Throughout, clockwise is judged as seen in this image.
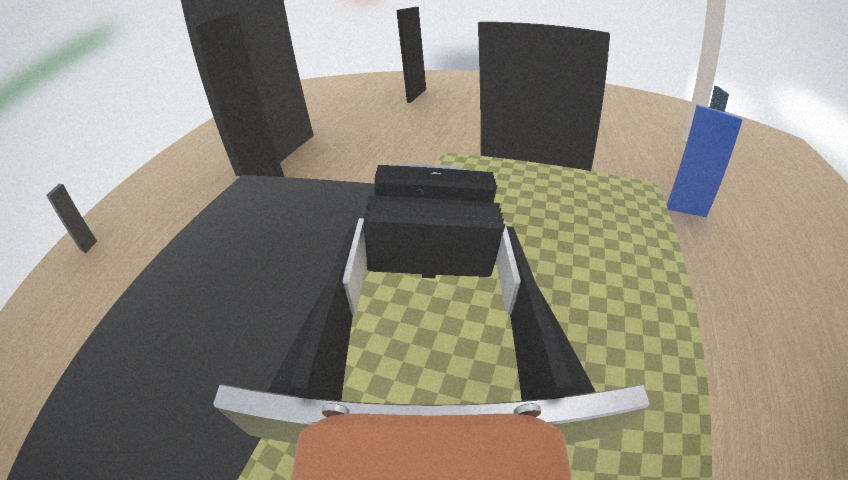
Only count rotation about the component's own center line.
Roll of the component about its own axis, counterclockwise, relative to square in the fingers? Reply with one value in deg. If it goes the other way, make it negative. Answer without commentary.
-4

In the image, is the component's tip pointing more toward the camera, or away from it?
Away

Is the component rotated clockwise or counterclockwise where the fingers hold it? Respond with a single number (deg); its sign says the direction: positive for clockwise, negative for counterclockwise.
4
